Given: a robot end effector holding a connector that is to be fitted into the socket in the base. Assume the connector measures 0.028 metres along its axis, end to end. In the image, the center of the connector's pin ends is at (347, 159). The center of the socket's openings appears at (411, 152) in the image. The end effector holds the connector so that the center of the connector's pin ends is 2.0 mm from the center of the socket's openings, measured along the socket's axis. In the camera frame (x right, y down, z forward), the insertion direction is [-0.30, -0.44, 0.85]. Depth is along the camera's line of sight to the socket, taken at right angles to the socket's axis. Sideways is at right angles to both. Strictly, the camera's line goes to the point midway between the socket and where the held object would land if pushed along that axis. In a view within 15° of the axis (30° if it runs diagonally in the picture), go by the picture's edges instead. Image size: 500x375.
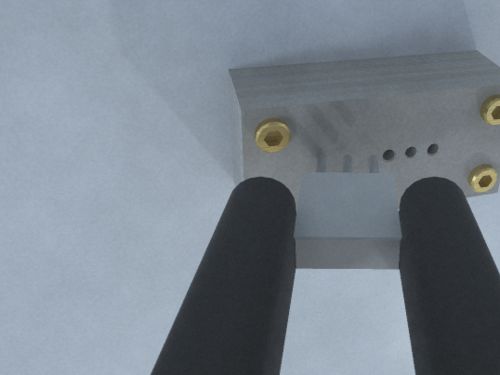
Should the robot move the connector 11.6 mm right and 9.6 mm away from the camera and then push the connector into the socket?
No. Swing the connector's rear end 14° right and 12° away from the camera, pivoting on its leading end. Roll it 2° clockwise, as seen from its rear end. Then make that move, and slide it straight in.
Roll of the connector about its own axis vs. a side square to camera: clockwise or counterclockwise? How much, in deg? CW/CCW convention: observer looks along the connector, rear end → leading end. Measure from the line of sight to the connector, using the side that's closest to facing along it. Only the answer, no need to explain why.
Clockwise, 1°
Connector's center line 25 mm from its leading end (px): (347, 241)
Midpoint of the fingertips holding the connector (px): (347, 226)
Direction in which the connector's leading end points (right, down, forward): [0.00, -0.41, 0.91]
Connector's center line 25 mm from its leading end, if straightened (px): (395, 243)
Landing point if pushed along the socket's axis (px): (344, 153)
